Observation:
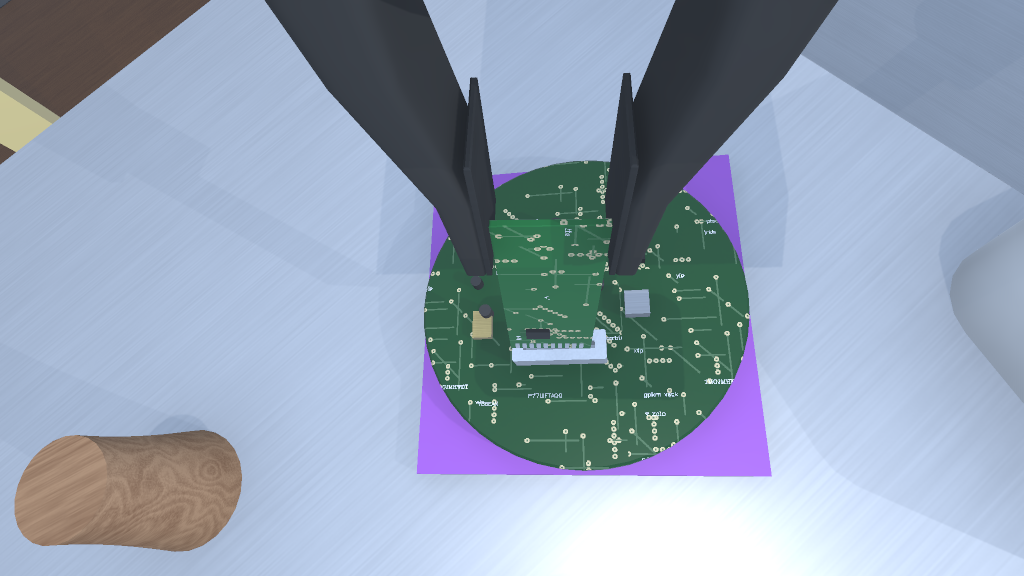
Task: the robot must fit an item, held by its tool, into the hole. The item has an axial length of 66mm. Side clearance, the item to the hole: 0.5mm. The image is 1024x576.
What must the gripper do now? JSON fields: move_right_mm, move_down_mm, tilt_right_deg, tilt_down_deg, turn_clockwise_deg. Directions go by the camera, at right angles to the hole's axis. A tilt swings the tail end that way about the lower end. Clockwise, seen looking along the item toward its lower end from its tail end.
{"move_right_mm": 0.0, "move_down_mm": -5.7, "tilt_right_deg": -7, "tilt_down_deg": 7, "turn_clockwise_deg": 0}
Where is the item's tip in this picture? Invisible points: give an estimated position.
[550, 345]
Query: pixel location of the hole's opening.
[558, 345]
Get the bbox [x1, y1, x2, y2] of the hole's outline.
[523, 340, 594, 350]
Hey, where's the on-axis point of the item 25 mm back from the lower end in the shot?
[550, 310]
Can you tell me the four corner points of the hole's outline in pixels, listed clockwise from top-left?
[523, 342], [594, 340], [594, 347], [523, 350]
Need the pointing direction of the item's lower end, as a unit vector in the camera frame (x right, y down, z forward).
[0.06, 0.44, 0.90]
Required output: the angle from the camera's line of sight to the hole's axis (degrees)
15
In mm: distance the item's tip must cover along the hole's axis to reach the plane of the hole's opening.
Unclear when looking along the axis: roughly 10 to 30 mm. A side view would help.
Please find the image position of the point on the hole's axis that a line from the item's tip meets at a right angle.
[550, 326]
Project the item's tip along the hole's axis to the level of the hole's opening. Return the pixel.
[558, 362]
